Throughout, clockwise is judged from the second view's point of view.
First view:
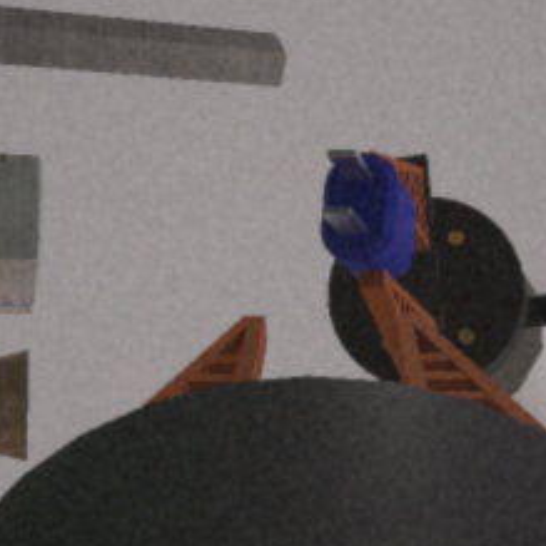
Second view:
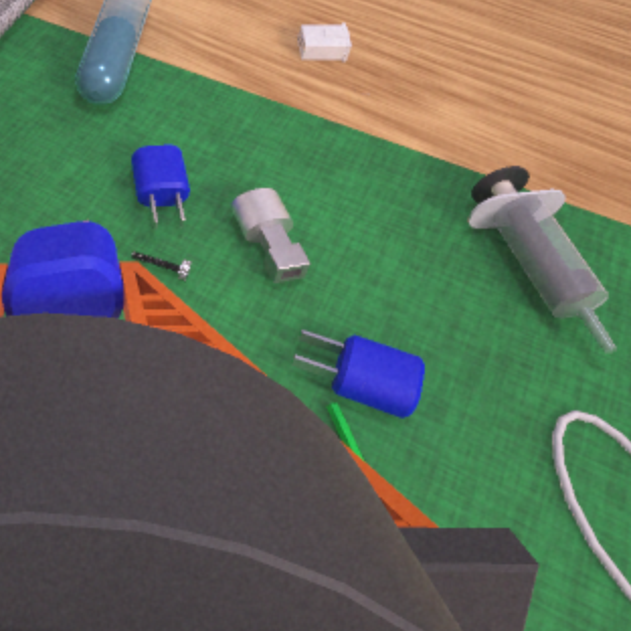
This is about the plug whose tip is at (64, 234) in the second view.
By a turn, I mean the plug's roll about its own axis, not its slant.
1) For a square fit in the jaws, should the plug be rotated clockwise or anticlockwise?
Clockwise
